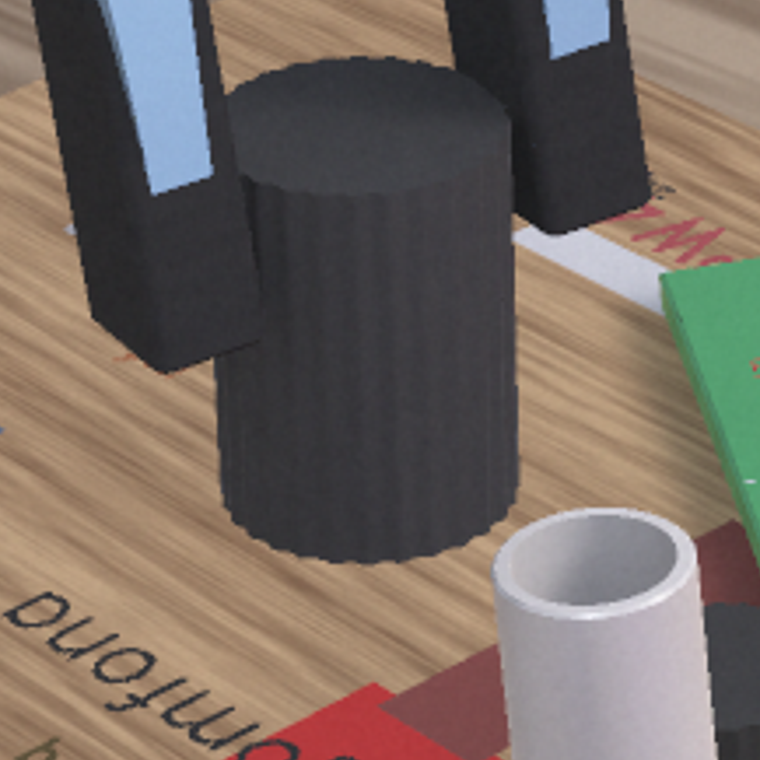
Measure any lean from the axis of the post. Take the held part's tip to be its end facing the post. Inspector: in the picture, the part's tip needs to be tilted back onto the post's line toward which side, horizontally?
Right
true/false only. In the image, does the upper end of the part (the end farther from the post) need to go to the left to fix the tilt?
true
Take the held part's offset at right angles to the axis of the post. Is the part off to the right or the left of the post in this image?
The left
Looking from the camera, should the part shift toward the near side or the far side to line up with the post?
Near side
